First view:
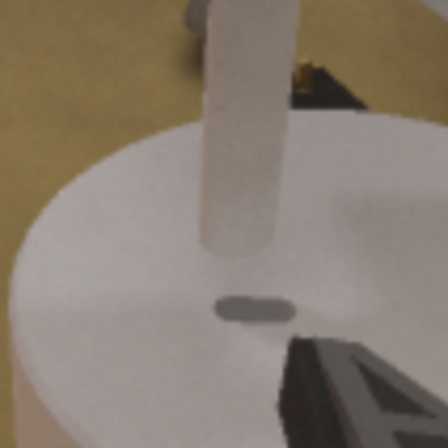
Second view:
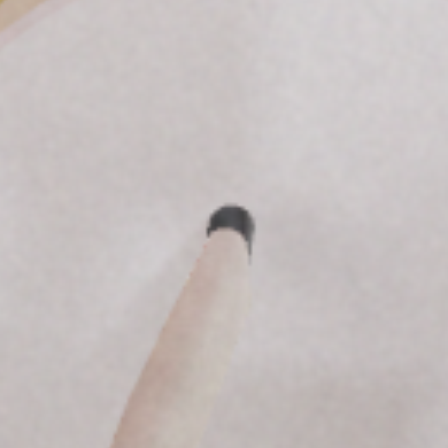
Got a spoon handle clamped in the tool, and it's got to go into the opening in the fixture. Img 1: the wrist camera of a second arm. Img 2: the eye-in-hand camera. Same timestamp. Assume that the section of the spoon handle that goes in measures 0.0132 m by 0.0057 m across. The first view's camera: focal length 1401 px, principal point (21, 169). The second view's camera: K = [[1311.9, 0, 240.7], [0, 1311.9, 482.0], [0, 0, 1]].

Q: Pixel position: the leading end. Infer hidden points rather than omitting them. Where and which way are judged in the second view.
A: (233, 263)
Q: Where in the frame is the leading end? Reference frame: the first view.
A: (235, 251)
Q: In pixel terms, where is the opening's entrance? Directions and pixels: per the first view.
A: (254, 309)
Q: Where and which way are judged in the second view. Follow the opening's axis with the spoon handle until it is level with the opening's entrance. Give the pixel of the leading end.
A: (234, 226)
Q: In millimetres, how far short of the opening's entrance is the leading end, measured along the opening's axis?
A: 12.3 mm
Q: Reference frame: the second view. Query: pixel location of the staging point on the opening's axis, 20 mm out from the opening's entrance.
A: (225, 313)
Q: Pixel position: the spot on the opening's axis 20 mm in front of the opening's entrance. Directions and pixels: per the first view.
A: (262, 217)
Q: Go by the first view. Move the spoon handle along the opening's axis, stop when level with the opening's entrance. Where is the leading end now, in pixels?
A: (232, 307)
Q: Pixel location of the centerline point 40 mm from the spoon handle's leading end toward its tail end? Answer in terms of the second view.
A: (172, 403)
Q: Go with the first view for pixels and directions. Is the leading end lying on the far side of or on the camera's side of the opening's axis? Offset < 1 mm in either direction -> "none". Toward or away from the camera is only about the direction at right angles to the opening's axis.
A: none
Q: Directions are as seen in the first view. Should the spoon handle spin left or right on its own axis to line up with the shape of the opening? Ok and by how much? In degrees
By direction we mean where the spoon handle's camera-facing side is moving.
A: left, 12.9°
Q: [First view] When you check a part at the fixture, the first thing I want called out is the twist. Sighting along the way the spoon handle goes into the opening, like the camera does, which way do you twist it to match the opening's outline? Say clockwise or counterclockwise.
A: clockwise
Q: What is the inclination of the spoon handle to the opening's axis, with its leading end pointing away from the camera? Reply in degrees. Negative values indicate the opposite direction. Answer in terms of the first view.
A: 9.0
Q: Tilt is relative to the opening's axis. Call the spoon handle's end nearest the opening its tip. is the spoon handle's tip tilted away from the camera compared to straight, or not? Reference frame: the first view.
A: yes
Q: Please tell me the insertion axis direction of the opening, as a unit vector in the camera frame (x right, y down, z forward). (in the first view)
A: [0.04, 0.82, 0.57]
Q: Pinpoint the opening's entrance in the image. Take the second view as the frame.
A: (227, 251)
